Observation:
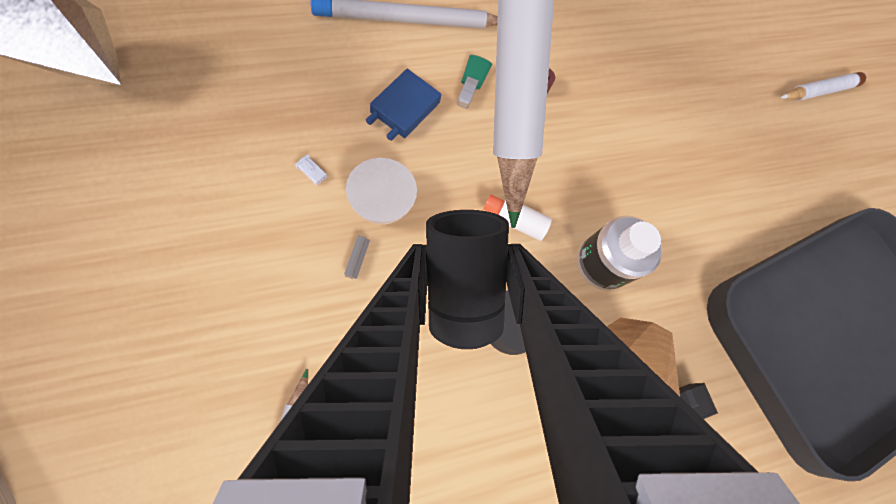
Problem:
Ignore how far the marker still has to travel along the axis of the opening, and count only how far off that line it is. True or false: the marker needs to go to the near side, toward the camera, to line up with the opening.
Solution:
False
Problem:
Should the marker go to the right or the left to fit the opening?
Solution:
It should go to the left.
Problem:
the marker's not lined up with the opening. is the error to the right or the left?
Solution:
to the right
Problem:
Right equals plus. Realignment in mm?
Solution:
-13 mm
